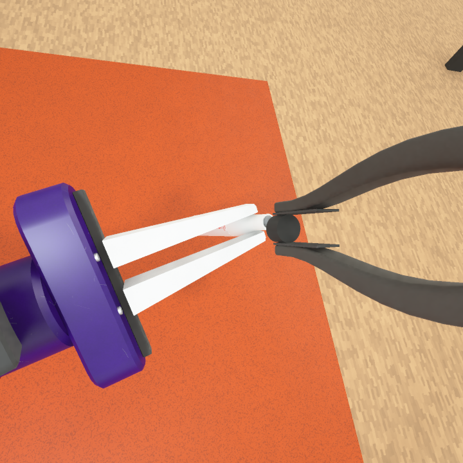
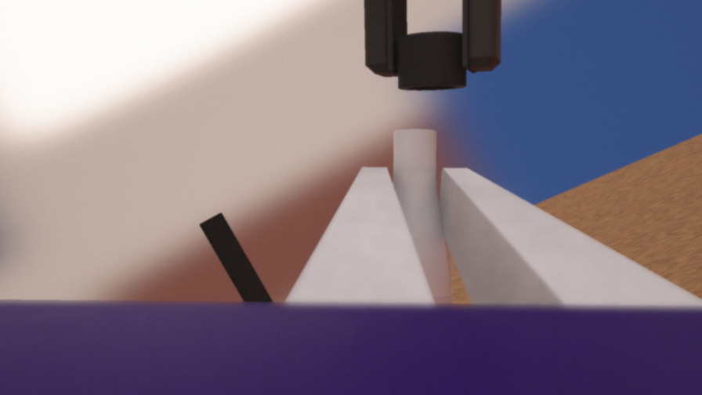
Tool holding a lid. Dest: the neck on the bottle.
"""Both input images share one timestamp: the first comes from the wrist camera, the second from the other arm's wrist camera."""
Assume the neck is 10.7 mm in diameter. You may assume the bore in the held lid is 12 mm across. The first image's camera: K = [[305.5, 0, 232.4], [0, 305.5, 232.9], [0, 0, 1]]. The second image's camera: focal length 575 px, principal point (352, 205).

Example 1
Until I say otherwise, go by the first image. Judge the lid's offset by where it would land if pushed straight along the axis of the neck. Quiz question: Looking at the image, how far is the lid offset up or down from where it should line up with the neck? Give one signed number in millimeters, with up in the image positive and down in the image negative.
-4.5 mm
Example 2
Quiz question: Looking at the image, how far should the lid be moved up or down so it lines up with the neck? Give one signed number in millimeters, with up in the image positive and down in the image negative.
+4.5 mm
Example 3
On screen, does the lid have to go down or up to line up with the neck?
Up
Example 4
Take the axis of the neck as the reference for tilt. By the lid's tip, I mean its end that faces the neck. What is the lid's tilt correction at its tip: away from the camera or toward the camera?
The tip needs 6° toward the camera.
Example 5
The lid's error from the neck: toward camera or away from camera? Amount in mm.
Toward camera, 1.5 mm.
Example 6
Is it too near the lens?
Yes
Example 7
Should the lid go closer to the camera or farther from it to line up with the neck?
Farther
